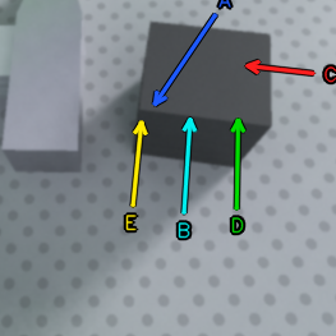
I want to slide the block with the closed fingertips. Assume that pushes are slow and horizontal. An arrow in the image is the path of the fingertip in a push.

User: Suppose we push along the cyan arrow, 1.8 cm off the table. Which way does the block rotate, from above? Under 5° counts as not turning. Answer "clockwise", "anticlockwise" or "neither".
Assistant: neither
